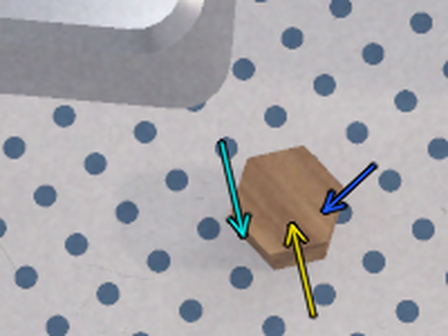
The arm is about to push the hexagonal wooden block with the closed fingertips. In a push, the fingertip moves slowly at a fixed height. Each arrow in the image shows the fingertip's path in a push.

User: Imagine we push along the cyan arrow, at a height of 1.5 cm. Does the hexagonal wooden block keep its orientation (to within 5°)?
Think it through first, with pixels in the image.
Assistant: The push goes from (221, 142) to (242, 234).
In the image, it goes mostly down.
The center of mass is at (288, 211).
The push's line passes left of the center of mass.
Pushing down, left of the center of mass, turns it counterclockwise.
Answer: No
